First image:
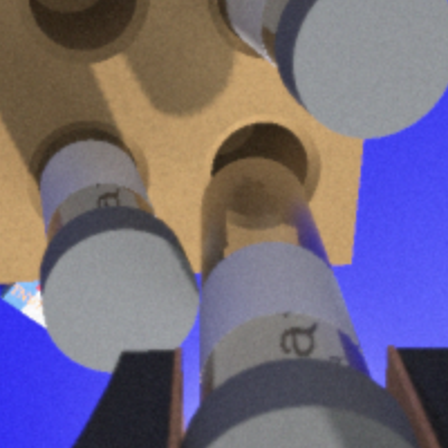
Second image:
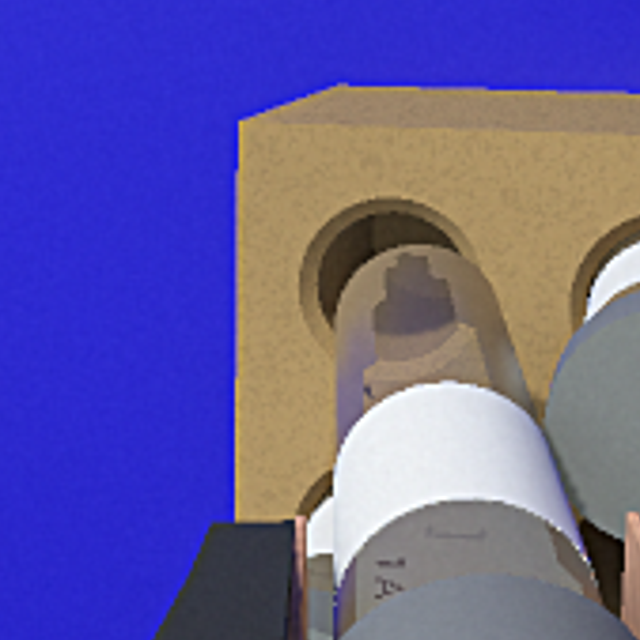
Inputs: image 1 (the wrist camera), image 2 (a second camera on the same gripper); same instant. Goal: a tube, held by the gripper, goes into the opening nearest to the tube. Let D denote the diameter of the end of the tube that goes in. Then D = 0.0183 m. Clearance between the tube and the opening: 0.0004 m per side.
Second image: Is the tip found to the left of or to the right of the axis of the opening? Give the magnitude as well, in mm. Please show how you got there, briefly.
Tip at [417, 322], opening at [389, 290]
Gap along the axis ≈ 17.7 mm
Pushed straight in, it lands at [438, 291]
Its miss has a component of 48.4 px to the right
Scale that way ≈ 8.13 px/mm
Offset = 48.4 / 8.13 = 6.0 mm
Answer: 6.0 mm right

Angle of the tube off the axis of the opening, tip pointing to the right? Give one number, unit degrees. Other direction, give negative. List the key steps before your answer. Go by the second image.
Tip at [417, 322]
50 mm back along its center line: [446, 498]
If it were straight, that would be at [330, 449]
The difference has a component of 115.5 px to the right
At about 12.14 px/mm, that's 115.5 / 12.14 = 9.5 mm
Its back end leans asin(9.5 / 50) = 11° that way, so its tip points to the left
Answer: -11

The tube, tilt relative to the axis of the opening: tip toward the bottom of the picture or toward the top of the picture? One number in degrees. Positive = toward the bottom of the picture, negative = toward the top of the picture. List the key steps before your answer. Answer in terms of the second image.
Tip at [417, 322]
50 mm back along its center line: [446, 498]
If it were straight, that would be at [330, 449]
The difference has a component of 42.9 px toward the bottom of the picture
At about 11.53 px/mm, that's 42.9 / 11.53 = 3.7 mm
Its back end leans asin(3.7 / 50) = 4° that way, so its tip points toward the top of the picture
Answer: -4

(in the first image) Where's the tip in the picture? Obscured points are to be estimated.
[253, 207]

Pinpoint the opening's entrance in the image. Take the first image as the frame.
[262, 173]

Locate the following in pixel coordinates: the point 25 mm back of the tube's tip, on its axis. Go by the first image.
[261, 253]

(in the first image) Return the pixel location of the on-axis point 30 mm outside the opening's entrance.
[306, 230]

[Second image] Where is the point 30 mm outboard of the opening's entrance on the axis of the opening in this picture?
[344, 345]

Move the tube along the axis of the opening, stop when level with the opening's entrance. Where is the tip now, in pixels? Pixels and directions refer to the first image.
[231, 176]
